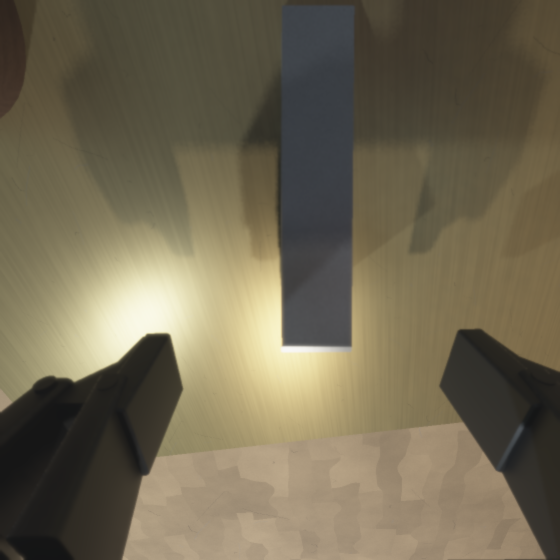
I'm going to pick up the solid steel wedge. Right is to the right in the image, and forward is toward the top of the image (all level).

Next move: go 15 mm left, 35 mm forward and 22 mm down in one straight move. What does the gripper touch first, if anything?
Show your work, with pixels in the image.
Path of the gripper's tip: [312, 361] to [266, 239]
Height above the table: 44 mm to 22 mm
Nothing is in the way.
Answer: Nothing
